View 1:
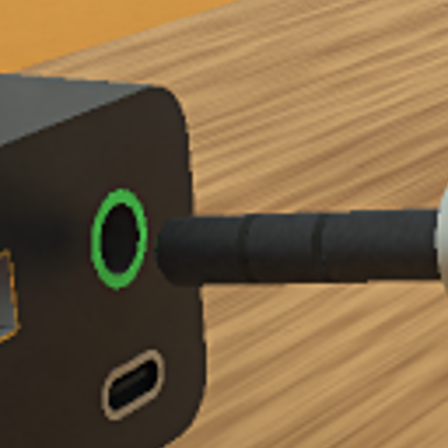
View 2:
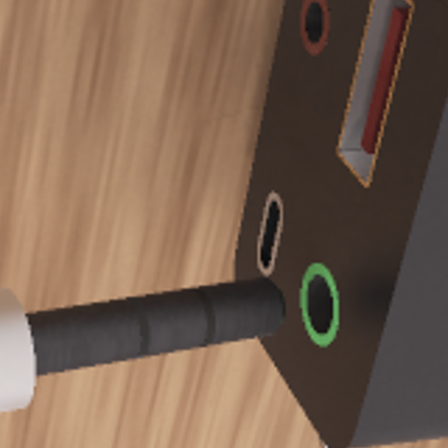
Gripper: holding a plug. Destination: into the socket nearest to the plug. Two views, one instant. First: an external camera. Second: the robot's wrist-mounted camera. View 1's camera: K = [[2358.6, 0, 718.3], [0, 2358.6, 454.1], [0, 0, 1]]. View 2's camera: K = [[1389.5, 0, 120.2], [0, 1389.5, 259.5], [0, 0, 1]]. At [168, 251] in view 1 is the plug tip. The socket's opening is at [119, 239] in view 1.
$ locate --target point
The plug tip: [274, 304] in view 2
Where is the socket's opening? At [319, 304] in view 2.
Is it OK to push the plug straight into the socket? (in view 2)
No. Tilt the plug's rear end 4 deg up in the image and 5 deg away from the camera, pivoting on its tip. Shift the plug 0.6 mm toward the camera. Then push it straight in.

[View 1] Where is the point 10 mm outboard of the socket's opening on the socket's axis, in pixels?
[216, 248]

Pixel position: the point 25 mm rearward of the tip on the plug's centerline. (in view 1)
[415, 245]

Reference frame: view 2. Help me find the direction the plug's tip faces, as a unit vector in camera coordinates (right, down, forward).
[0.91, -0.13, 0.40]

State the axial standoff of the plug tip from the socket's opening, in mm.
5.0 mm

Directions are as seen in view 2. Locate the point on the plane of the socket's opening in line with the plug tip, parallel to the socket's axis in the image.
[316, 300]

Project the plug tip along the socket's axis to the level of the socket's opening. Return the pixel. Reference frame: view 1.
[120, 246]

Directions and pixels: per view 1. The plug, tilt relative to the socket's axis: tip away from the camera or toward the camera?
Away

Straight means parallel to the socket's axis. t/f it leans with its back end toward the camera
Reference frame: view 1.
true
